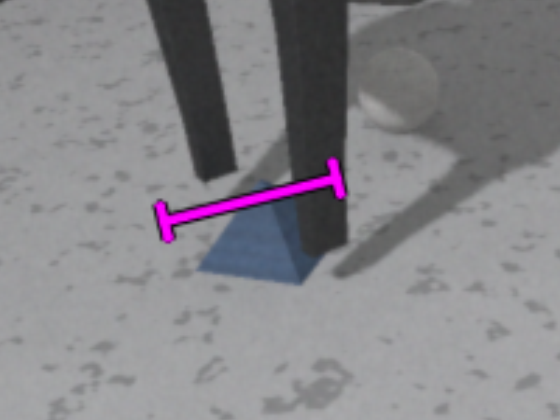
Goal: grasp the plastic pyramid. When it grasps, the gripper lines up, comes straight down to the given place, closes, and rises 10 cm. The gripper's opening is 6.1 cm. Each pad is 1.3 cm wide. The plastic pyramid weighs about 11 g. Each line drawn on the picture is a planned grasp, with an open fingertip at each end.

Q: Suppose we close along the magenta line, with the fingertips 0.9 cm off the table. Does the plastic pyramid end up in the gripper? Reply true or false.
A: false
